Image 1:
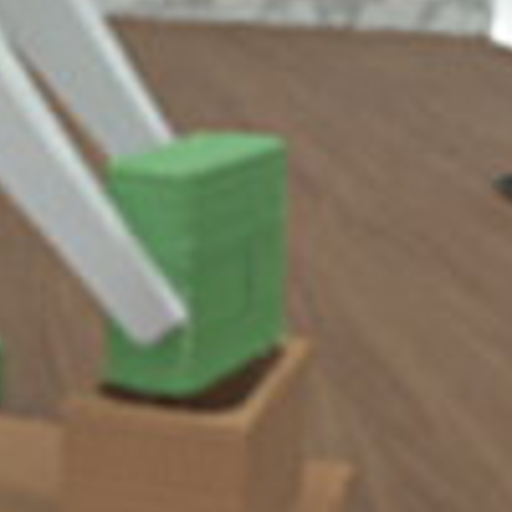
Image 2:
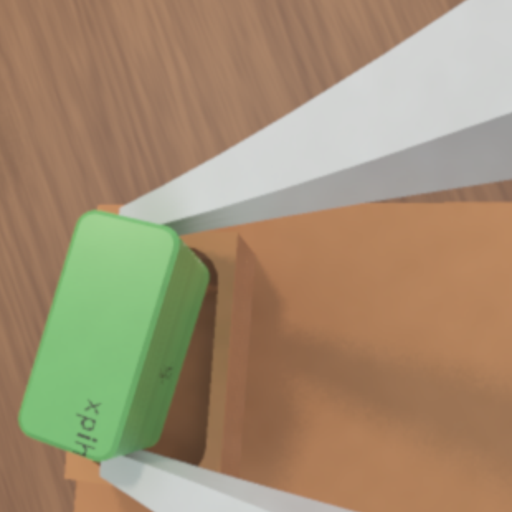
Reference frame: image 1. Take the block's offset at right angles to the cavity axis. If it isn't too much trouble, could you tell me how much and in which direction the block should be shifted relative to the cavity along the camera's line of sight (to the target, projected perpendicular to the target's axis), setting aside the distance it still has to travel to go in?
2 mm away from the camera
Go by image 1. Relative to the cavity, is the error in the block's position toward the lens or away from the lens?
Toward the lens
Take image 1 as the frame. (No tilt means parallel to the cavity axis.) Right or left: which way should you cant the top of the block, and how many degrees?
Right, 2.3 degrees
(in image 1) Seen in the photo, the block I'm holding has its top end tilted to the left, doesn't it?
Yes
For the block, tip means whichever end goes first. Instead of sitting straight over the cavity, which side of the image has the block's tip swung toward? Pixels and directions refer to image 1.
Right
